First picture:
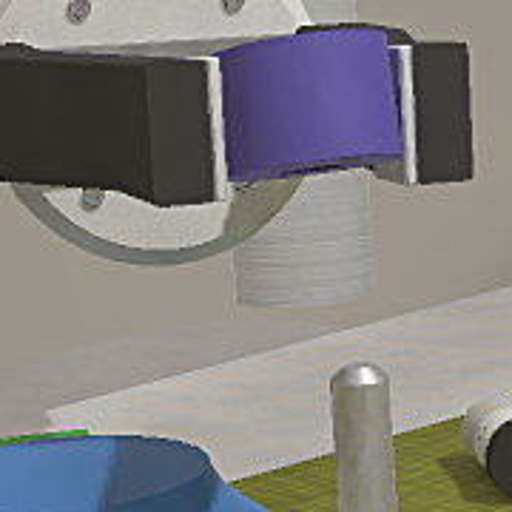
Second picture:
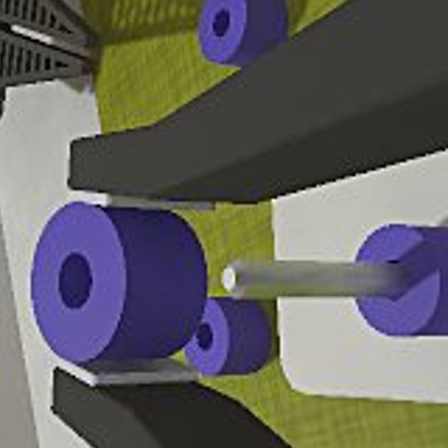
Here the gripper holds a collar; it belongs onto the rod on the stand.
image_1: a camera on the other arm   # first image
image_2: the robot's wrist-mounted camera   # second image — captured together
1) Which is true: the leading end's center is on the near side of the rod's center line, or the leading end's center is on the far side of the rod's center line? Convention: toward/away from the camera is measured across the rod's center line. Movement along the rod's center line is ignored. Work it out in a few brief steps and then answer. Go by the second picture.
The second picture: leading end at (156, 283), rod at (228, 278)
The first picture: leading end at (312, 169), rod at (358, 365)
Let g be the gap along the axis, d the offset away from the second picture's camera, and s the offset downward in the second picture
s ≈ 1.0 mm
In the second picture it looks 13.0 mm out along the axis: 0.8 g + 0.6 d = 13.0
In the first picture it looks 29.4 mm out along the axis: 0.98 g - 0.18 d + 0.08 s = 29.4
Solving: g = 27.2 mm, d = -14.6 mm
Final answer: near side
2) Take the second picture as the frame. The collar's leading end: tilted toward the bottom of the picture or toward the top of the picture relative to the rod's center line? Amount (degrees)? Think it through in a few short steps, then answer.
Leading end at (156, 283)
10 mm back along its center line: (113, 282)
If it were straight, that would be at (108, 282)
The difference has a component of 0.8 px toward the top of the picture
At about 5.73 px/mm, that's 0.8 / 5.73 = 0.1 mm
Its back end leans asin(0.1 / 10) = 1° that way, so its leading end points toward the bottom of the picture
Final answer: 1° down
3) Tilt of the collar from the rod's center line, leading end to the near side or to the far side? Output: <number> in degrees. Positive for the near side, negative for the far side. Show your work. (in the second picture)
If it were straight, the collar would be seen about 58° from end-on
It's seen about 49° from end-on
Its back end leans 58 - 49 = 9° to the near side, so its leading end points to the far side
Final answer: -9
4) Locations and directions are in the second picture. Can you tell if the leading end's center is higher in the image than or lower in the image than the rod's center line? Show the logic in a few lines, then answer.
Leading end at (156, 283), rod at (228, 278)
Gap along the axis ≈ 27.3 mm
Pushed straight on, it lands at (273, 284)
Its miss has a component of 5.1 px toward the bottom of the picture
Scale that way ≈ 4.9 px/mm
Offset = 5.1 / 4.9 = 1.0 mm
Final answer: lower
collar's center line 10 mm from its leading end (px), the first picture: (303, 103)
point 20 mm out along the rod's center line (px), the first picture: (350, 225)
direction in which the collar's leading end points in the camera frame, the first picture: [0.14, 0.99, -0.04]
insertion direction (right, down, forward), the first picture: [0.06, 0.99, 0.10]
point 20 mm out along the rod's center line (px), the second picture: (148, 277)
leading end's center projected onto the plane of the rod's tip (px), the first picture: (324, 349)
